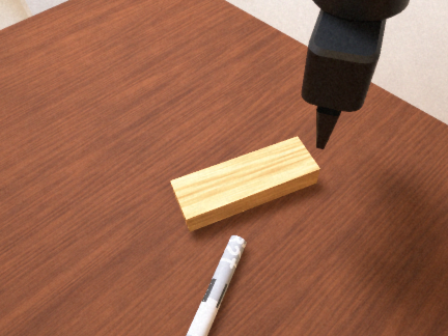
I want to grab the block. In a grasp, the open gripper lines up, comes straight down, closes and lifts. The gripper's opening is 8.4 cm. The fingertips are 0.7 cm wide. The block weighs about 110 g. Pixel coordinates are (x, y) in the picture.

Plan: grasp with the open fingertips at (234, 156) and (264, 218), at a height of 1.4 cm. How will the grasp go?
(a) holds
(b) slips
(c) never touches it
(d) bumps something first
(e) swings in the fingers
a
